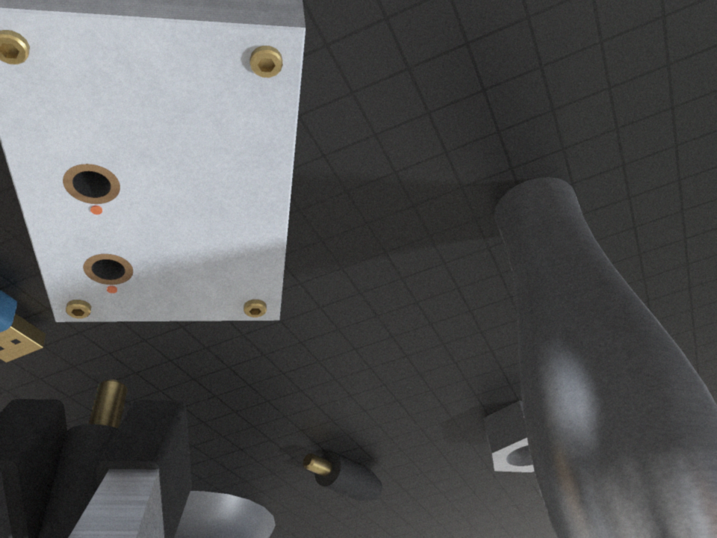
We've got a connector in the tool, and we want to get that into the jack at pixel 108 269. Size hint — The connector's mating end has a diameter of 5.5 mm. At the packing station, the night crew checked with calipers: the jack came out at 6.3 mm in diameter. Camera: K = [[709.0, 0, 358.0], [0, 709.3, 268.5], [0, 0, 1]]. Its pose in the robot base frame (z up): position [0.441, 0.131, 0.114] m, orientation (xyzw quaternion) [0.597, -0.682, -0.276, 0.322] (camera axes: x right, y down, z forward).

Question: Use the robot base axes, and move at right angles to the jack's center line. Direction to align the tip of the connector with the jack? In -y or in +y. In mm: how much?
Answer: 1.3 mm -y
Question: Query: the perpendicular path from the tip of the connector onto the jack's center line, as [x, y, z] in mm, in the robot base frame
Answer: [12.5, -1.3, 0.0]
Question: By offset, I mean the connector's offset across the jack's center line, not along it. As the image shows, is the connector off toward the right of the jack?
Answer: Yes
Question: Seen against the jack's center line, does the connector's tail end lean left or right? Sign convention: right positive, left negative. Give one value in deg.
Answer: -5
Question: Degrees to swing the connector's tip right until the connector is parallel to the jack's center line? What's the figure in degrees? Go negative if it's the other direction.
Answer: -5
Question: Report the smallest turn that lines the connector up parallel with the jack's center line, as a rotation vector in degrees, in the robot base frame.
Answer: [7, 3, 0]
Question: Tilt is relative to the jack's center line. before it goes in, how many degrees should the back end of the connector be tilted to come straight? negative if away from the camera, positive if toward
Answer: +5°
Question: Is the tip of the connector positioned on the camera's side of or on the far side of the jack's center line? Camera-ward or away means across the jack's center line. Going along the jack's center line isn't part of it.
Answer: far side
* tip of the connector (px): (113, 384)
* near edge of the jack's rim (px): (109, 259)
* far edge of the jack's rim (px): (107, 279)
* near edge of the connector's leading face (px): (114, 379)
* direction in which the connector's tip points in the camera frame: [0.00, -0.80, 0.60]
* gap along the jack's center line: 18.2 mm
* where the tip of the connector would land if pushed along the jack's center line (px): (123, 308)
